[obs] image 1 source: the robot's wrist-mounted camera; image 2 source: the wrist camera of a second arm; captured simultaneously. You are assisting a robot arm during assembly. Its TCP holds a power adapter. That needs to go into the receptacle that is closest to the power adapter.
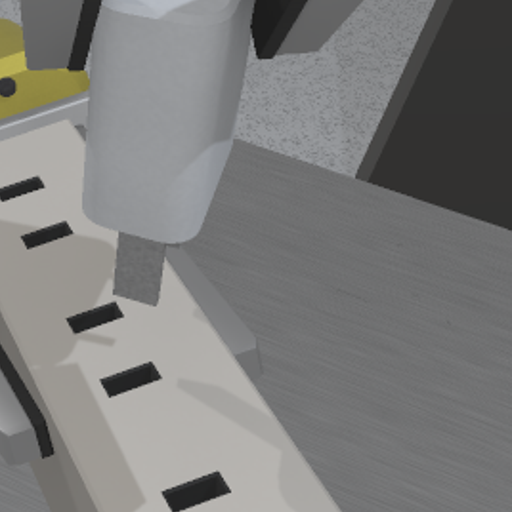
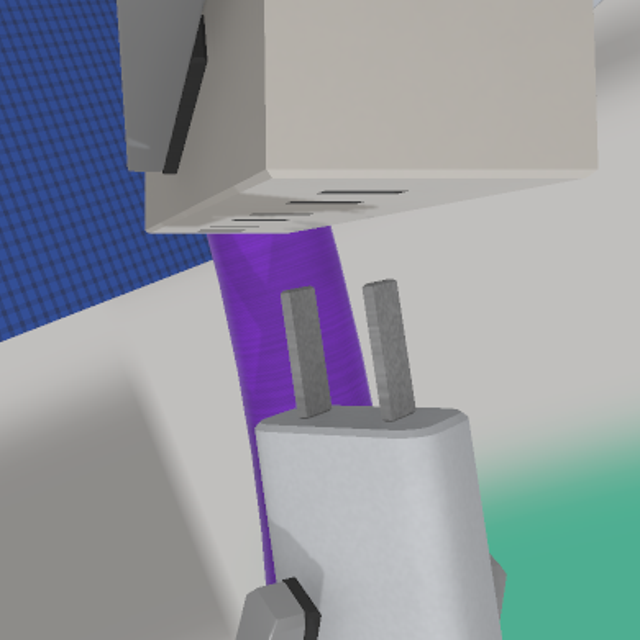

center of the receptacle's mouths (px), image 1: (112, 347)
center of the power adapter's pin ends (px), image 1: (147, 269)
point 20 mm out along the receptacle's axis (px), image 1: (103, 256)
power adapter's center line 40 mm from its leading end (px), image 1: (175, 42)
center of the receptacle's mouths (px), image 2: (270, 217)
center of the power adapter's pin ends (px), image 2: (336, 284)
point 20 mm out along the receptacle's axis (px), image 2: (272, 358)
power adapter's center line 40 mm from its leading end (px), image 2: (379, 578)
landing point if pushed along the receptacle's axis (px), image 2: (335, 215)
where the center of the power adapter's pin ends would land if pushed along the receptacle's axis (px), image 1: (150, 311)
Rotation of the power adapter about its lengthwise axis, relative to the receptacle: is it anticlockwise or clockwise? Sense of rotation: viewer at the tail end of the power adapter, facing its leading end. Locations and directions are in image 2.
clockwise
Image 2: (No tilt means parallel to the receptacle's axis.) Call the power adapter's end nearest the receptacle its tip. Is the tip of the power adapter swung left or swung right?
It's swung left.
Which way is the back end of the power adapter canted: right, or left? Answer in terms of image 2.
It's canted right.
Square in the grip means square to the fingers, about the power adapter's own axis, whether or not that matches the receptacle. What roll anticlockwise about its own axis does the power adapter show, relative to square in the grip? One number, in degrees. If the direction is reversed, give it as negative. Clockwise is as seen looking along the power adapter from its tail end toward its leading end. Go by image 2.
-27
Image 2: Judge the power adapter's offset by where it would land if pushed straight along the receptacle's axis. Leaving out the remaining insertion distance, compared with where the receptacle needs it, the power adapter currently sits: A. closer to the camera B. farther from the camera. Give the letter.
A
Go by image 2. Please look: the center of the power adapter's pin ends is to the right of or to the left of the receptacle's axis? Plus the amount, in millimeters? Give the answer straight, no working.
right, 9 mm
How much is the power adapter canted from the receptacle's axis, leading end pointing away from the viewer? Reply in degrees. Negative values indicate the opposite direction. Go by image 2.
-2
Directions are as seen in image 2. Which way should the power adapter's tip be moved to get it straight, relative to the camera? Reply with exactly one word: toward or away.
away
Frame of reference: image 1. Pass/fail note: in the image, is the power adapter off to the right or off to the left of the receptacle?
Off to the right
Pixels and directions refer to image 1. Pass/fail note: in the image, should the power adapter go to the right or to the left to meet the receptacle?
To the left
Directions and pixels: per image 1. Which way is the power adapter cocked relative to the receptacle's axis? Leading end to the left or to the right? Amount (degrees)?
left, 7°
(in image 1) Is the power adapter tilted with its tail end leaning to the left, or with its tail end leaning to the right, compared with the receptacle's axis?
right
